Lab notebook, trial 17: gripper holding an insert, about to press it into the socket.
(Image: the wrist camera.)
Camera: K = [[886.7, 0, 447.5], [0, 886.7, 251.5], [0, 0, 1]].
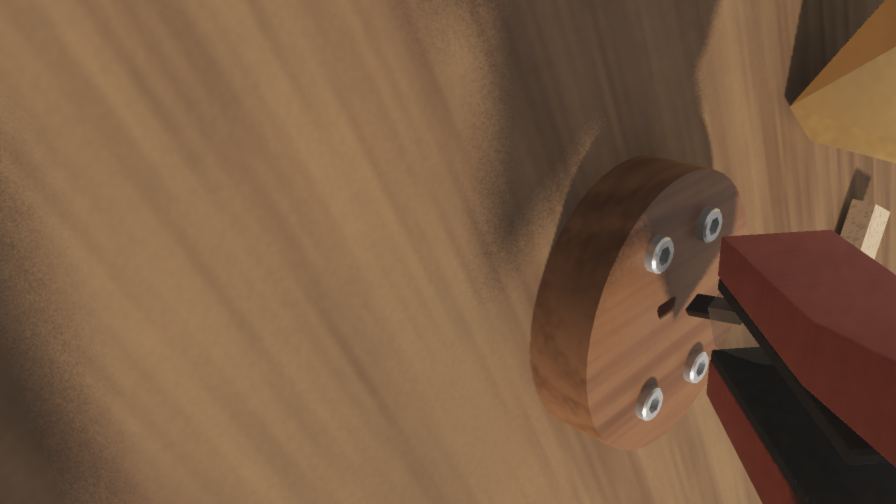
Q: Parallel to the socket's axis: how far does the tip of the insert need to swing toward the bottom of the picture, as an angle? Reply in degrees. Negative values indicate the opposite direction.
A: -9
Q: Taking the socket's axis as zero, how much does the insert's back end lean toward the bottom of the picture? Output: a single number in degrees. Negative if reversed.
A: -9
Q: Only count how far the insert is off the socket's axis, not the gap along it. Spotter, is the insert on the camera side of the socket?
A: No
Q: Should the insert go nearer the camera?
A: Yes
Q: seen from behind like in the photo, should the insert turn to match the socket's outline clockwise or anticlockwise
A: clockwise
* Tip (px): [692, 305]
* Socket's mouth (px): [666, 308]
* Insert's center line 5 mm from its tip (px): [726, 311]
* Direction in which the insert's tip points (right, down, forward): [-0.75, -0.12, 0.65]
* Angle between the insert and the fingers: 46 degrees
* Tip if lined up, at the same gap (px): [684, 314]
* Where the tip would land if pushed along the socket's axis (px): [674, 299]
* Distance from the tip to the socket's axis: 2.0 mm
